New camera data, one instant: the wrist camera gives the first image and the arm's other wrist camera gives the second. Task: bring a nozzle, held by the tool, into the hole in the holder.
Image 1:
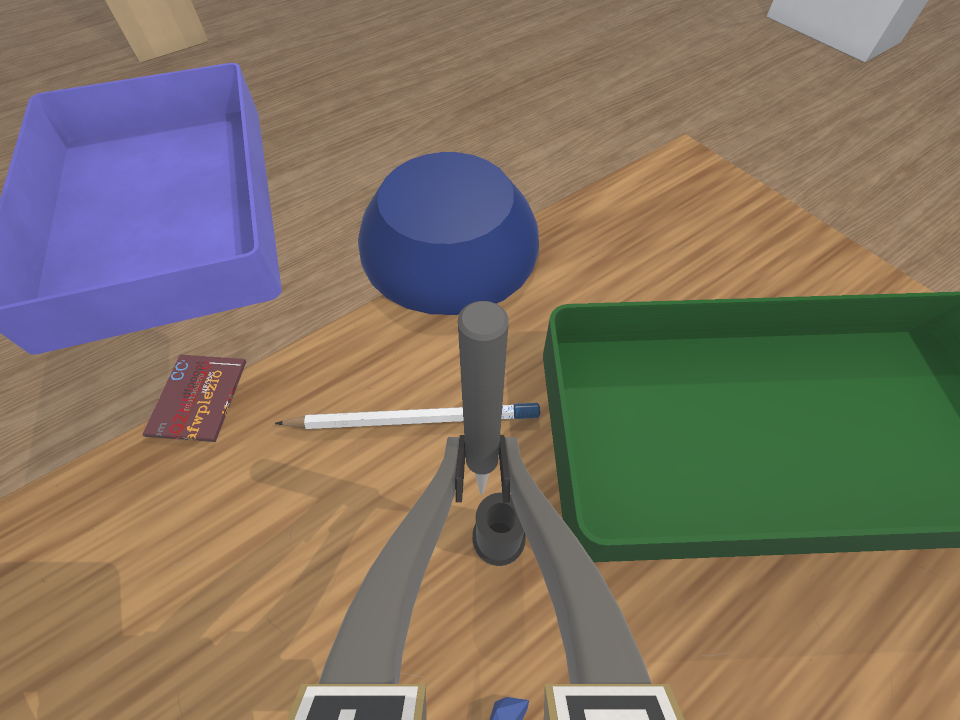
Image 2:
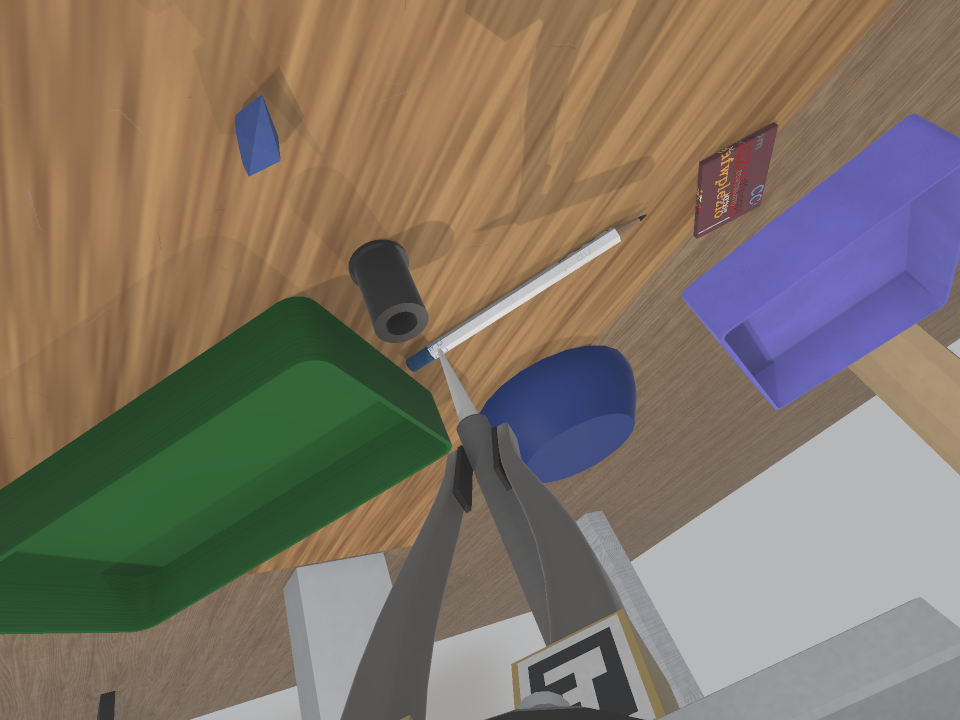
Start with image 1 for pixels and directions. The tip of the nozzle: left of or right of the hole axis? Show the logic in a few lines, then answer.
Tip at [481, 492], hole at [501, 517]
Gap along the axis ≈ 15.9 mm
Pushed straight in, it lands at [481, 504]
Its miss has a component of 20.1 px left
Scale that way ≈ 2.33 px/mm
Offset = 20.1 / 2.33 = 8.6 mm
So: Left
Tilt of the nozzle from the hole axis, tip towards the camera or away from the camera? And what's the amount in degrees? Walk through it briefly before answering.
If it were straight, the nozzle would be seen about 17° from end-on
It's seen about 19° from end-on
Its tail end leans 19 - 17 = 2° away from the camera, so its tip points towards the camera
So: Towards, 2°
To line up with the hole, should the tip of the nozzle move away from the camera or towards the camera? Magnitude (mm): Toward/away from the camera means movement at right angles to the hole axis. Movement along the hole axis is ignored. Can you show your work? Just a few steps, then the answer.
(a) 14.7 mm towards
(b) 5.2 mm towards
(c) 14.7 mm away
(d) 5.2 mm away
Image 1: tip at [481, 492], hole at [501, 517]
Image 2: tip at [439, 349], hole at [401, 323]
Let g be the gap along the axis, d the offset away from image 1's camera, and s the offset to the right in image 1
s ≈ -8.6 mm
In image 1 it looks 8.5 mm out along the axis: 0.26 g + 0.96 d + 0.07 s = 8.5
In image 2 it looks 14.1 mm out along the axis: 0.75 g + 0.65 d + 0.14 s = 14.1
Solving: g = 15.9 mm, d = 5.2 mm
So: b
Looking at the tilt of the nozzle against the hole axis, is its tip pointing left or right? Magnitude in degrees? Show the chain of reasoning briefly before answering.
Tip at [481, 492]
50 mm back along its center line: [482, 439]
If it were straight, that would be at [481, 444]
The difference has a component of 0.2 px right
At about 3.09 px/mm, that's 0.2 / 3.09 = 0.1 mm
Its tail end leans asin(0.1 / 50) = 0° that way
So: 0°
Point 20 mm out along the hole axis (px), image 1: [502, 504]
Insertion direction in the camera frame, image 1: [0.00, 0.53, 0.85]
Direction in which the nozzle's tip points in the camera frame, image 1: [0.00, 0.56, 0.83]
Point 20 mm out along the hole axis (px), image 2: [416, 361]
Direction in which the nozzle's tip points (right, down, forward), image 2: [-0.37, -0.76, 0.54]
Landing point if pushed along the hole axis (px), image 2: [426, 320]
